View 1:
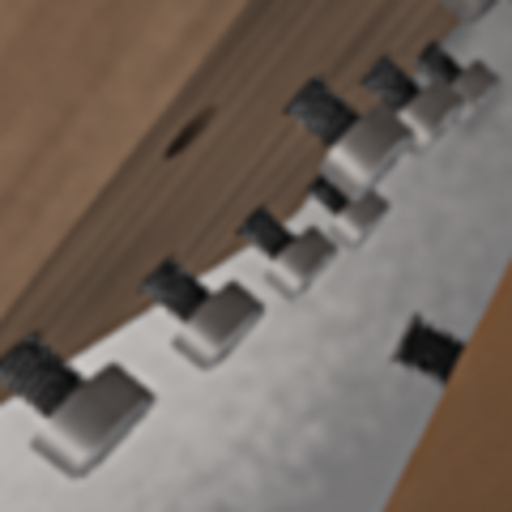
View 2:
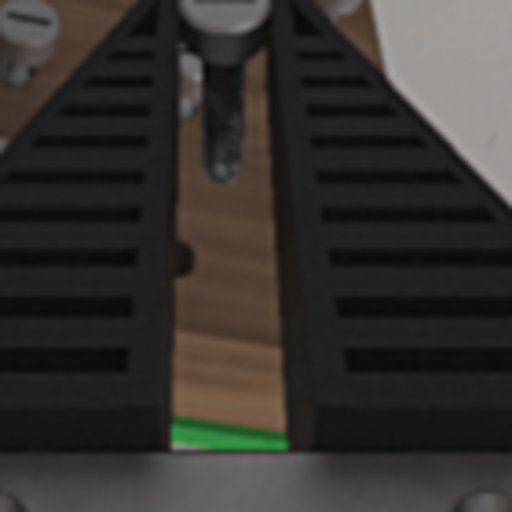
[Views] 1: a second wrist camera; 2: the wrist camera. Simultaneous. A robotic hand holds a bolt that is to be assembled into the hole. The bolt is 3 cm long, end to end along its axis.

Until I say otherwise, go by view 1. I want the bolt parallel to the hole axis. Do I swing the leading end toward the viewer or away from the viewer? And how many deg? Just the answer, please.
5° toward
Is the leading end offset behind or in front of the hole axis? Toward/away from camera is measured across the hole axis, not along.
In front
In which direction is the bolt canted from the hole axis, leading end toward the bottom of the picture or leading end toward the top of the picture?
Down
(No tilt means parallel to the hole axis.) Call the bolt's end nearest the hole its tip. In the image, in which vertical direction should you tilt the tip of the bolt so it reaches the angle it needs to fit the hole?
Up
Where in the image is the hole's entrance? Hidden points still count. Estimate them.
[191, 132]
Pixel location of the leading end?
[402, 337]
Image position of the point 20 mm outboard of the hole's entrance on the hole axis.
[356, 275]
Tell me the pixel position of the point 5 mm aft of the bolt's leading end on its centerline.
[451, 361]
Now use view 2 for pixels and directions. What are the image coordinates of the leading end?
[222, 167]
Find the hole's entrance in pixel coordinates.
[175, 257]
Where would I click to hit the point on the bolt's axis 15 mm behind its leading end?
[223, 88]
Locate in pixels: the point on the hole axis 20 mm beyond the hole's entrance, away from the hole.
[209, 175]
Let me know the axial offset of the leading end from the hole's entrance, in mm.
27
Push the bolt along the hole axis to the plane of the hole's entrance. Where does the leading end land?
[173, 282]
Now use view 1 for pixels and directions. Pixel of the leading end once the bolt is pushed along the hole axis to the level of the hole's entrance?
[171, 138]
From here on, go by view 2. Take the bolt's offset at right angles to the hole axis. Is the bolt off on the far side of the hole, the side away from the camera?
No
